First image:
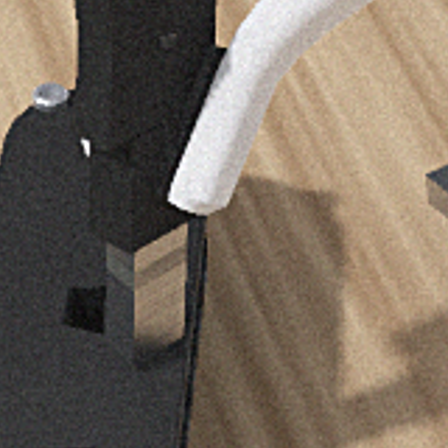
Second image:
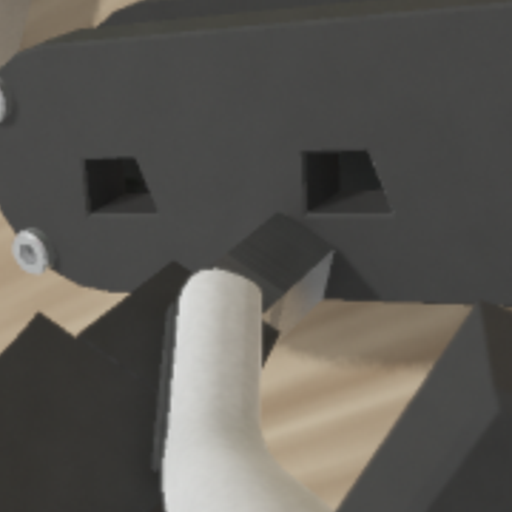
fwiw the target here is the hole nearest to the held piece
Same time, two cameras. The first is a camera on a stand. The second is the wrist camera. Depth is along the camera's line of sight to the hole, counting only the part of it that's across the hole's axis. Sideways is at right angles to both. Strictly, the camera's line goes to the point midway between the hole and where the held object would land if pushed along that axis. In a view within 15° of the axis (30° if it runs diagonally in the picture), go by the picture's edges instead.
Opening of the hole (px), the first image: [92, 306]
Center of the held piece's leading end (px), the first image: [141, 342]
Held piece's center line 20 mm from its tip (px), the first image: [143, 211]
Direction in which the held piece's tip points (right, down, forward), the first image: [0.02, 0.88, 0.48]
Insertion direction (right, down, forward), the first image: [0.03, 0.82, 0.58]
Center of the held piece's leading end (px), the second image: [296, 250]
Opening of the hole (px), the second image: [341, 183]
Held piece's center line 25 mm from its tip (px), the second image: [176, 356]
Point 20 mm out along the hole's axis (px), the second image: [228, 261]
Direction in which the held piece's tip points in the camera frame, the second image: [0.44, -0.32, 0.84]
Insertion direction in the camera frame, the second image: [0.54, -0.33, 0.77]
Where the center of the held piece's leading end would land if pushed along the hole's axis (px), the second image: [300, 248]
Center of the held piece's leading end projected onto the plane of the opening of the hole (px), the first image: [141, 346]

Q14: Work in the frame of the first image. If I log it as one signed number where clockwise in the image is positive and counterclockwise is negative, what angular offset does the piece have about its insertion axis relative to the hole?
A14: 38°

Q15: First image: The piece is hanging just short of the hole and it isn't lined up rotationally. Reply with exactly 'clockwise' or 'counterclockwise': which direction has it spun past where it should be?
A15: clockwise

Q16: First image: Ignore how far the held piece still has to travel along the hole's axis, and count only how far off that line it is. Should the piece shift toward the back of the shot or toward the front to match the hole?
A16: Toward the back

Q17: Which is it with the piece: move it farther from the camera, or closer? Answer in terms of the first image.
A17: Move it farther from the camera, 7 mm.

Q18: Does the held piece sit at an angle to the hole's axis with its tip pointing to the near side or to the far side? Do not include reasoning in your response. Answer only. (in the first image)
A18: Near side

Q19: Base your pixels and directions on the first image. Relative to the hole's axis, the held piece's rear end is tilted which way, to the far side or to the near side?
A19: Far side

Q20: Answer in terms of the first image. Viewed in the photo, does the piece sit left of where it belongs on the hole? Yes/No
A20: No

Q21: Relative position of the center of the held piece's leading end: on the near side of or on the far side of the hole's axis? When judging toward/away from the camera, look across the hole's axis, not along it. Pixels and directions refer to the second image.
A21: Far side
